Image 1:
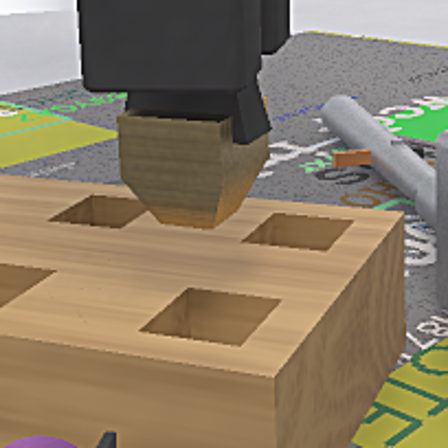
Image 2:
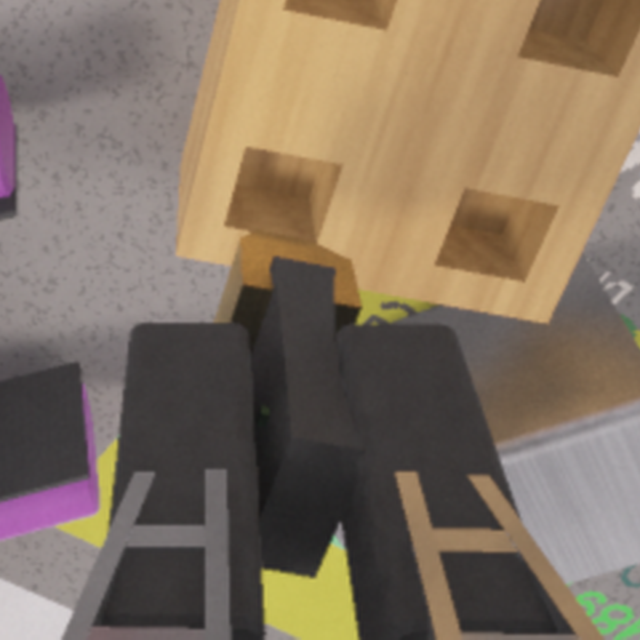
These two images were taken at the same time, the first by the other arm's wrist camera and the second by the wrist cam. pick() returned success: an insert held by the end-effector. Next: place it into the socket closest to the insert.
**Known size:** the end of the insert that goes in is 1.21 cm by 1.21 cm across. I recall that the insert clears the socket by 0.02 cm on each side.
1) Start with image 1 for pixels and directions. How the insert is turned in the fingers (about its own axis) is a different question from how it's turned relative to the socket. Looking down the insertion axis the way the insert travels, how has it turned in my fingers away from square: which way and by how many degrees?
Clockwise, 14 degrees
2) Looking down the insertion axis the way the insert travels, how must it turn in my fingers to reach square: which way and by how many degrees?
Counterclockwise, 14 degrees
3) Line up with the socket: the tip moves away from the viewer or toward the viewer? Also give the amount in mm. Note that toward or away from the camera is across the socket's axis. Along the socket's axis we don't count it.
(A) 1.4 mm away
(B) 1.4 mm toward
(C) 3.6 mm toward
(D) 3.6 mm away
A
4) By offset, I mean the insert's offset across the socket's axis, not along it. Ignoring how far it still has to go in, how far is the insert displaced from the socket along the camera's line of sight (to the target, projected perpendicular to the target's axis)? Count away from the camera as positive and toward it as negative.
-1.4 mm
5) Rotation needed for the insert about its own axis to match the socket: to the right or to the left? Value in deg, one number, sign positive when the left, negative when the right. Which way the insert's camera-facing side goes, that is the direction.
-1
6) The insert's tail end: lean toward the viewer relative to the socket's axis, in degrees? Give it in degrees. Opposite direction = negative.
0
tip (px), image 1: (199, 217)
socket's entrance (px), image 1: (212, 315)
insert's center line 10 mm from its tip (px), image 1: (195, 130)
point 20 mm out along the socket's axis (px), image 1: (204, 146)
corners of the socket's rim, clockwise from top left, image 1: (137, 331), (188, 287), (283, 299), (240, 346)
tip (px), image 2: (276, 257)
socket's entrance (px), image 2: (282, 196)
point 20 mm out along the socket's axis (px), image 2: (296, 309)
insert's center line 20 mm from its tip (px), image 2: (292, 400)
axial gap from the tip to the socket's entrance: 12.3 mm
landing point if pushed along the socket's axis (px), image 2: (270, 192)
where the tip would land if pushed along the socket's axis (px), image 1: (204, 320)
